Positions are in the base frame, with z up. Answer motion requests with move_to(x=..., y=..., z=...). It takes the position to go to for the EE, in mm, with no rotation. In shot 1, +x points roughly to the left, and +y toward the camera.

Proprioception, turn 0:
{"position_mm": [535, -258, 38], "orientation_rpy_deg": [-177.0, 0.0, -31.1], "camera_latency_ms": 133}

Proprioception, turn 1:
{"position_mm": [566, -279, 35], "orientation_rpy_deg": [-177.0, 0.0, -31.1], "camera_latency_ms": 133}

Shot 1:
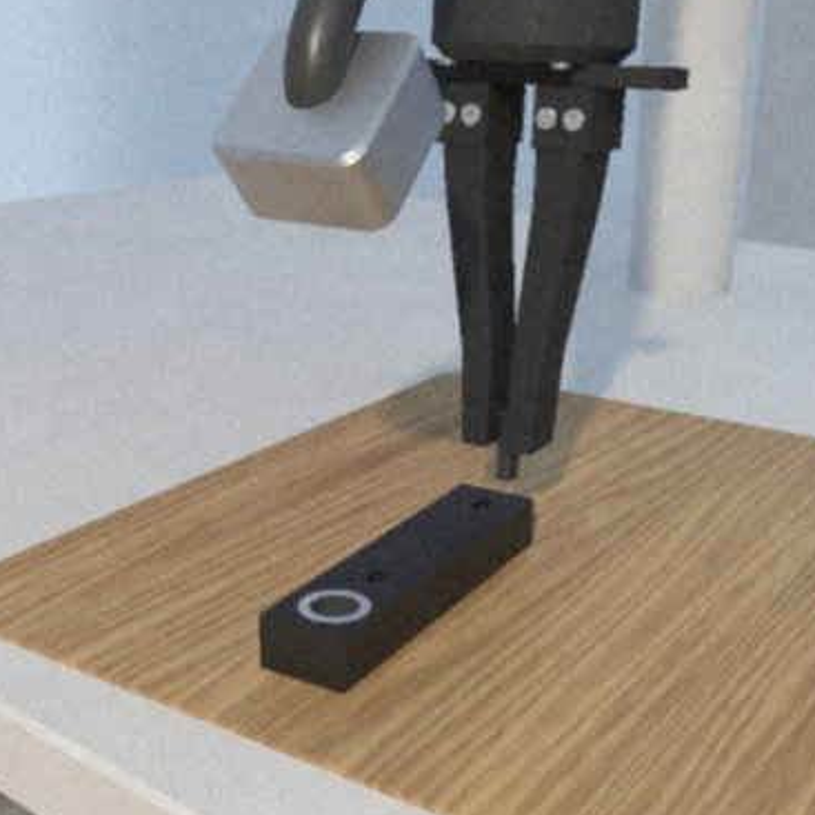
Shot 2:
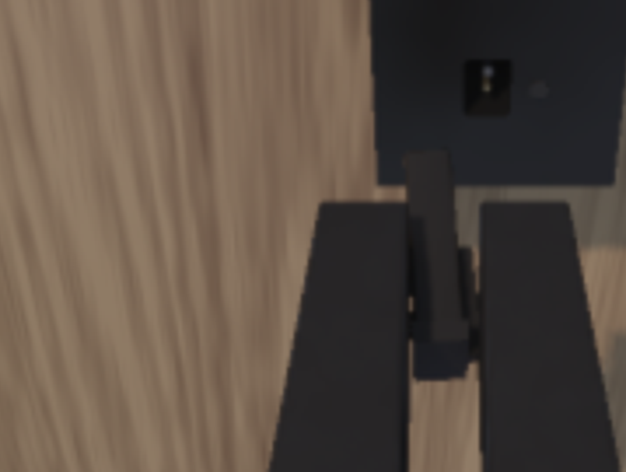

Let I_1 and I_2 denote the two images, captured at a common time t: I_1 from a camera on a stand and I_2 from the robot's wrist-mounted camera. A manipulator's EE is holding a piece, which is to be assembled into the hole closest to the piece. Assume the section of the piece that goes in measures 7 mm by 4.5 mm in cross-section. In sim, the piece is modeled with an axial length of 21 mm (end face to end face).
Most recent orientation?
[-177.0, 0.0, -31.1]
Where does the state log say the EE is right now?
[566, -279, 35]
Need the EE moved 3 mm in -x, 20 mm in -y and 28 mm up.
move_to(x=563, y=-299, z=63)
